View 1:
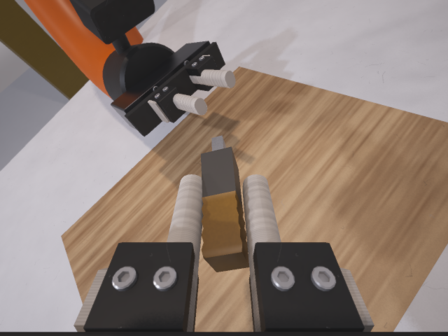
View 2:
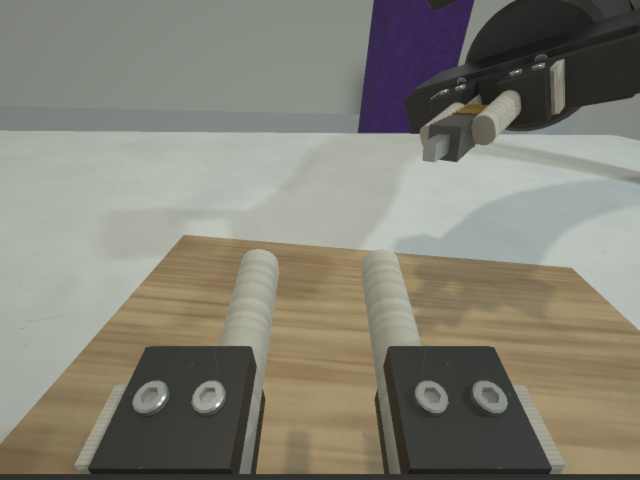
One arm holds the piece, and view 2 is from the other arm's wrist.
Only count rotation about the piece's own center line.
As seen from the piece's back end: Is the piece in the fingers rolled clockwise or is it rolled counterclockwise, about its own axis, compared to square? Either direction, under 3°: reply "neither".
counterclockwise
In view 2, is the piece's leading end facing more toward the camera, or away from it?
toward
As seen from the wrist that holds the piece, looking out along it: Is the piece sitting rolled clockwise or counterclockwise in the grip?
counterclockwise
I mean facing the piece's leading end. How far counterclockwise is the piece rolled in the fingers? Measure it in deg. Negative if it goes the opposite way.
-14
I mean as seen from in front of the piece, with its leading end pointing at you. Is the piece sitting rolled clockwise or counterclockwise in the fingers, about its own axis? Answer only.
clockwise
